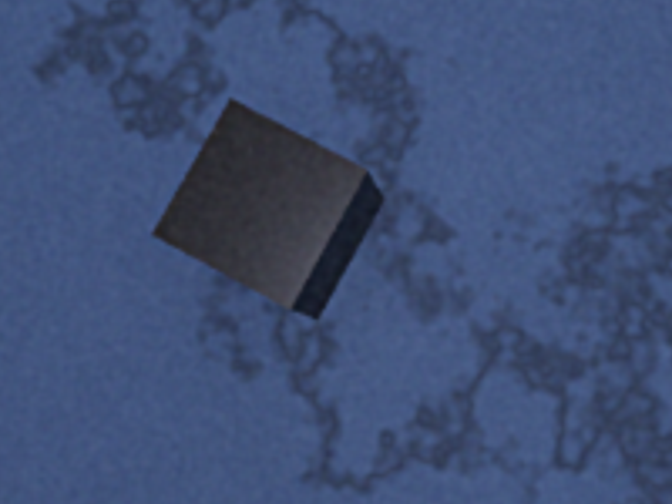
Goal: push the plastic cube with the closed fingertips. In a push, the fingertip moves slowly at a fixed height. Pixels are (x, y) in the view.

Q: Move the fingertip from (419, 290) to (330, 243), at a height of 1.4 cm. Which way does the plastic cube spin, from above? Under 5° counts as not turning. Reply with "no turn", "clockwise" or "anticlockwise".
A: no turn
